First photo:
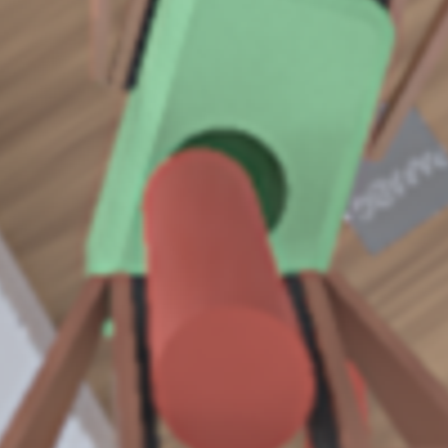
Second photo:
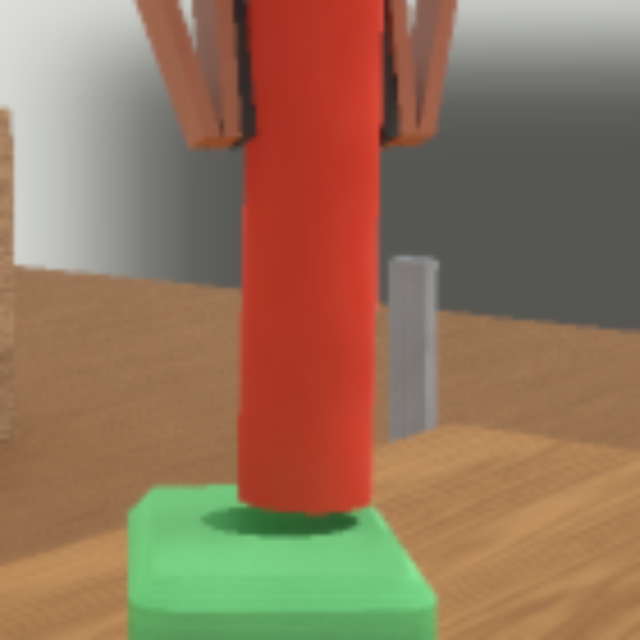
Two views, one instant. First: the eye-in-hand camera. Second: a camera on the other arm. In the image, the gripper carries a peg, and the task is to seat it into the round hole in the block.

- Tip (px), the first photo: (198, 205)
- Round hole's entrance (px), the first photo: (223, 191)
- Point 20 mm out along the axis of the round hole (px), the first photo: (239, 245)
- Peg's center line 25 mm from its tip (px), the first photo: (211, 272)
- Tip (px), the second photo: (303, 499)
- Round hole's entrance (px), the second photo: (280, 520)
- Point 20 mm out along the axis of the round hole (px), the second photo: (280, 291)
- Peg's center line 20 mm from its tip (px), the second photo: (309, 272)
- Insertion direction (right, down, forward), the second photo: [0.00, 1.00, 0.02]
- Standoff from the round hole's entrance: 2 mm
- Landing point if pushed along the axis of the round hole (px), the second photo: (303, 516)
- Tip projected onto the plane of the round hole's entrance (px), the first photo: (197, 202)
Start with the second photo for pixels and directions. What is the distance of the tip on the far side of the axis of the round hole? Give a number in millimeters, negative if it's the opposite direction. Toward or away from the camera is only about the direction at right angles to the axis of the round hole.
2
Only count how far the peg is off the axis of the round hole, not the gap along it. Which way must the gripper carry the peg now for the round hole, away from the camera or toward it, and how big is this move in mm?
Toward the camera, 2 mm.
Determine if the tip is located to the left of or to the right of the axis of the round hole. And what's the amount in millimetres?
Right, 2 mm
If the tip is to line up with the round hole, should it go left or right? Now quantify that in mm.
Left, 2 mm
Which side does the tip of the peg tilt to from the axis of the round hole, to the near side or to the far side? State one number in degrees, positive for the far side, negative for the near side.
1
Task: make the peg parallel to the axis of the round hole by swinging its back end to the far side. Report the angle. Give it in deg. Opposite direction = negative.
1
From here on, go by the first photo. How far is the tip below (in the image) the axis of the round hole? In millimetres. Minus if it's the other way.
1
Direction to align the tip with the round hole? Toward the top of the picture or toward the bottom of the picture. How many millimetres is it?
Up, 1 mm
